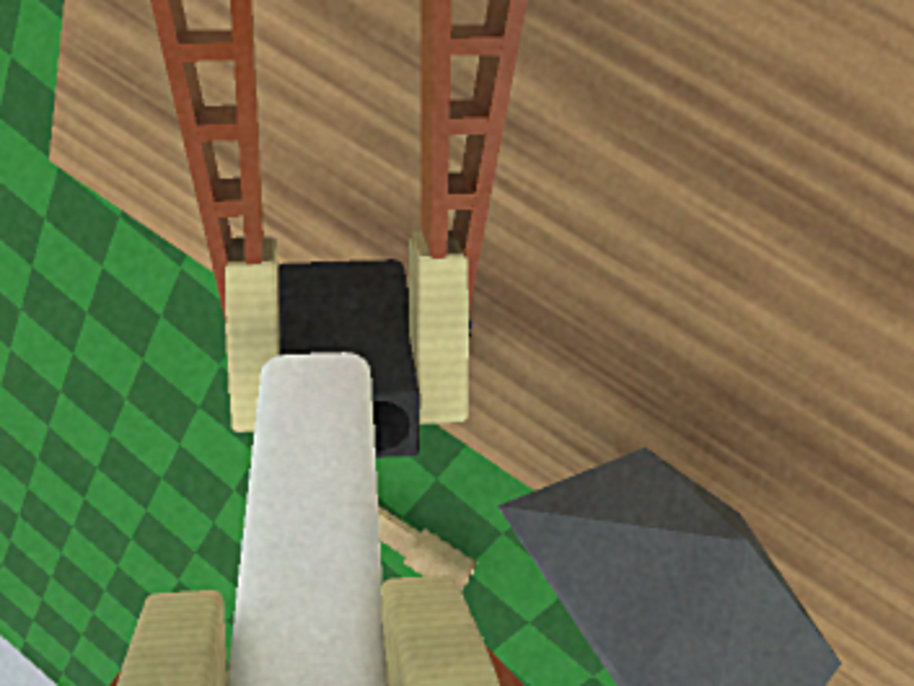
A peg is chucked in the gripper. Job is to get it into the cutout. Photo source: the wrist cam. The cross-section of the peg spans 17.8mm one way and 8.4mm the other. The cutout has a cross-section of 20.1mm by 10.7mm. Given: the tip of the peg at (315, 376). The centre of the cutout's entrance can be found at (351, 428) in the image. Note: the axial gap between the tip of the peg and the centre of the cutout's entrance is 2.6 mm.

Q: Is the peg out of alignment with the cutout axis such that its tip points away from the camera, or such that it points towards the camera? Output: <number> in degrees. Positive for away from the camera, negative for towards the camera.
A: 3
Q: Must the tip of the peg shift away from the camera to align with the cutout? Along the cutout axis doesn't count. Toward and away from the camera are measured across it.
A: yes
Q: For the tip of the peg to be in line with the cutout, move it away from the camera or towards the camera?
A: away
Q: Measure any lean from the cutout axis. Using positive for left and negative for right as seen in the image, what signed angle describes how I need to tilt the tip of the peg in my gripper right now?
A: 2°
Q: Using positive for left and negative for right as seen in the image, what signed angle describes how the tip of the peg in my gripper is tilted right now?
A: -2°
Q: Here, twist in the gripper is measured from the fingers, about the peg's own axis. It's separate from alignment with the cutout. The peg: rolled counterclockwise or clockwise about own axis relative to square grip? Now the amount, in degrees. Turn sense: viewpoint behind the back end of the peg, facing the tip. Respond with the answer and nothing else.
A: 2° counterclockwise
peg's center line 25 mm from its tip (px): (313, 468)
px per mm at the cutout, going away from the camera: 4.7
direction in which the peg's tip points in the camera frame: [-0.04, -0.48, 0.88]
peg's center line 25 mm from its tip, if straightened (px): (320, 476)
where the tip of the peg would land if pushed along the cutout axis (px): (315, 367)
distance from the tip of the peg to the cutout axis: 14.2 mm
